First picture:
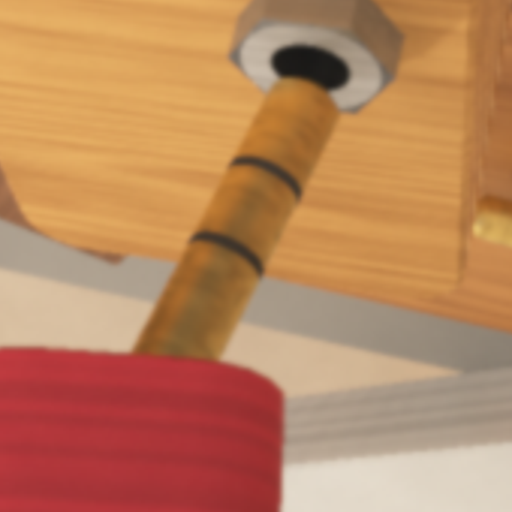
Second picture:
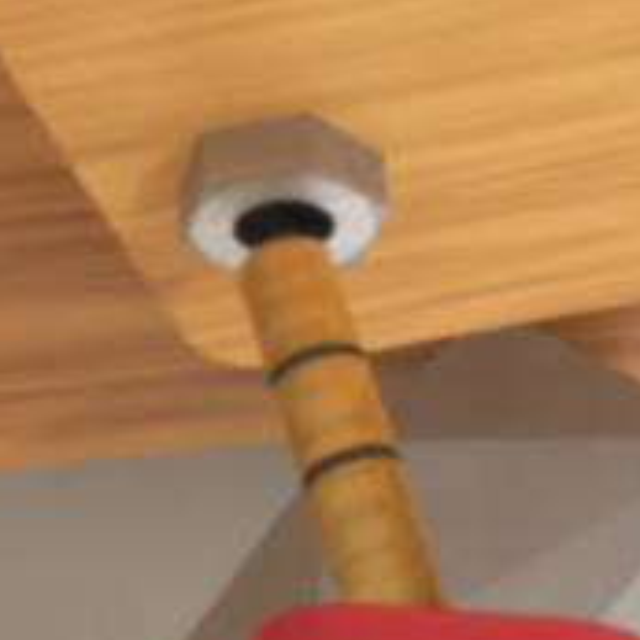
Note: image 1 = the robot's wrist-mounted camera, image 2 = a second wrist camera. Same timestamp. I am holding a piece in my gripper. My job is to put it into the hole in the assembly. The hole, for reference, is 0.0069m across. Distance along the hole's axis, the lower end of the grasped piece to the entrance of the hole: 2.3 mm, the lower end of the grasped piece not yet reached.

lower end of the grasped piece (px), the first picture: (309, 95)
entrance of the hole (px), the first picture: (310, 68)
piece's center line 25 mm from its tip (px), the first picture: (180, 346)
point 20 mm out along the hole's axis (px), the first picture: (259, 279)
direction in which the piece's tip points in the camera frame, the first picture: [0.41, -0.78, 0.47]
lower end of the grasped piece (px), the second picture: (279, 254)
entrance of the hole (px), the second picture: (284, 227)
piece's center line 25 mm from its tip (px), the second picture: (389, 590)
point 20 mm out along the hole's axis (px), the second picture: (306, 498)
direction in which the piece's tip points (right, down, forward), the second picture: [-0.34, -0.85, 0.40]
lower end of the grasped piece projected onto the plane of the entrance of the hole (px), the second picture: (277, 224)
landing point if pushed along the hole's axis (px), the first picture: (314, 72)

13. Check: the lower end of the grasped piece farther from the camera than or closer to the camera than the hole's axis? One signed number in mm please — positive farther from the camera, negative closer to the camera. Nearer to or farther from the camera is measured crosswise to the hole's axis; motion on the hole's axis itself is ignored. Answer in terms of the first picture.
0.5

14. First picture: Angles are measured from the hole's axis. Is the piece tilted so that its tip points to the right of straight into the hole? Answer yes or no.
yes

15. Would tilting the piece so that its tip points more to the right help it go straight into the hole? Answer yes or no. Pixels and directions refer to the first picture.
no

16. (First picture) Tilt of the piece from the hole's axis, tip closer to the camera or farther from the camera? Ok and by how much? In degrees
0°
